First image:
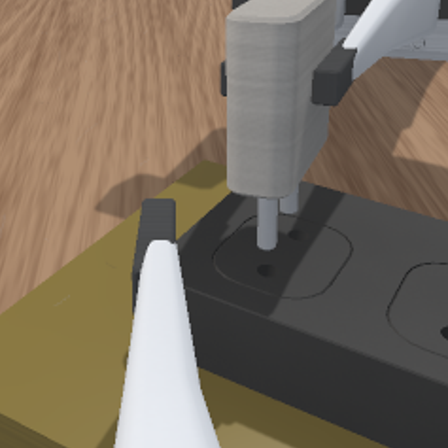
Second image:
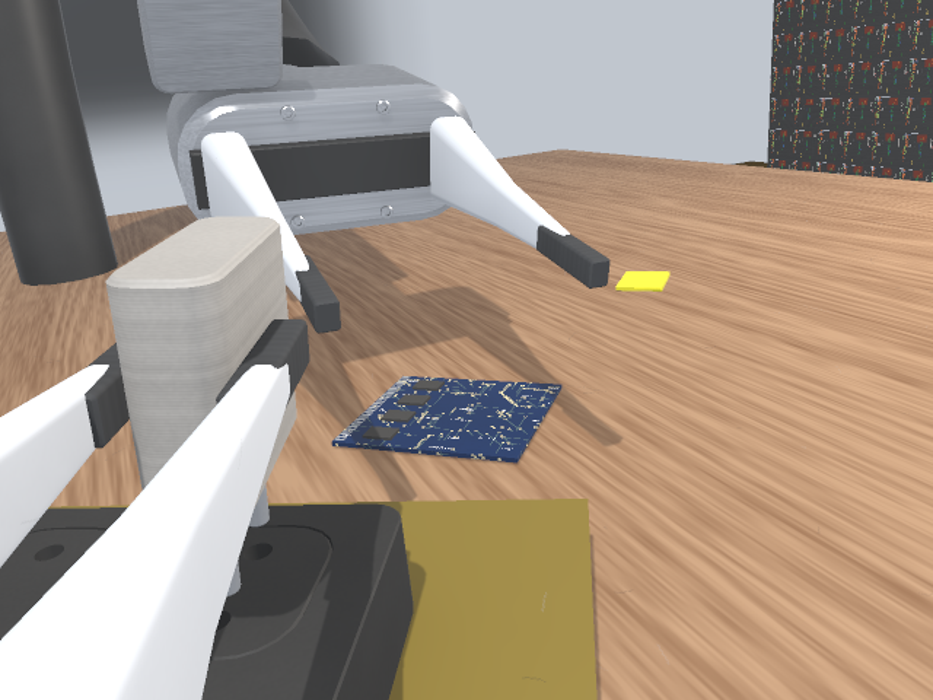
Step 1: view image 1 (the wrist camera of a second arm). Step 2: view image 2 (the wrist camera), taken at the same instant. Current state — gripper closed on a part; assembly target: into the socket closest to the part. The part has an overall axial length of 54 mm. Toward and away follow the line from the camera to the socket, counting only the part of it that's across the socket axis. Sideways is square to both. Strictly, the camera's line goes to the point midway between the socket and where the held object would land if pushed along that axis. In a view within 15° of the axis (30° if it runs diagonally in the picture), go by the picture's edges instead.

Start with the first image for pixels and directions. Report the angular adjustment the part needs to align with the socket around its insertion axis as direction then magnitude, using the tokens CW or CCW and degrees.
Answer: CW 7
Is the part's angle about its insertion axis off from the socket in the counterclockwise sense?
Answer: Yes.
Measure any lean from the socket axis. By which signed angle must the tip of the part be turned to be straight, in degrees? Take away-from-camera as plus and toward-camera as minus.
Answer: +2°
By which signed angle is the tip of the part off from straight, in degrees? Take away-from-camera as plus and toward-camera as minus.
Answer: -2°
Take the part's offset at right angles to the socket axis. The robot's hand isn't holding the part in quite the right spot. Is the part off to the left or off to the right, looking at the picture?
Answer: It's off to the left.
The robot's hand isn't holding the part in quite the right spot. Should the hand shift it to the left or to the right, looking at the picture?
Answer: It should shift it to the right.
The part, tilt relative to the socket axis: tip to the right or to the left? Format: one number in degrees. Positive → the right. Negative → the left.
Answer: 5
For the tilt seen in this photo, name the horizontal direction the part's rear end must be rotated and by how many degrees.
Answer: Right, 5°
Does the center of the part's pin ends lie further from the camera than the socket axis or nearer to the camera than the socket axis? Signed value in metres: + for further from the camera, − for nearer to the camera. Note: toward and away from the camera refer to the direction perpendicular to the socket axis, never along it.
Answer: 0.001
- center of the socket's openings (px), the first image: (283, 252)
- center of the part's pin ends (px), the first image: (278, 228)
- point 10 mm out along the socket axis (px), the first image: (288, 216)
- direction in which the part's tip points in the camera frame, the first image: [0.03, 0.88, 0.47]
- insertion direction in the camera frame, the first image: [-0.04, 0.86, 0.52]
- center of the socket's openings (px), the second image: (237, 584)
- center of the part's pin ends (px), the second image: (243, 553)
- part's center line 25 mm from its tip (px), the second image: (226, 421)
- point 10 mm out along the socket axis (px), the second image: (226, 534)
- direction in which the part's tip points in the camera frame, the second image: [0.00, 0.93, 0.36]
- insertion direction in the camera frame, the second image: [0.09, 0.94, 0.34]
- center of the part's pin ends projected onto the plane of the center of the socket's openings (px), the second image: (250, 583)
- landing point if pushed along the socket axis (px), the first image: (275, 249)
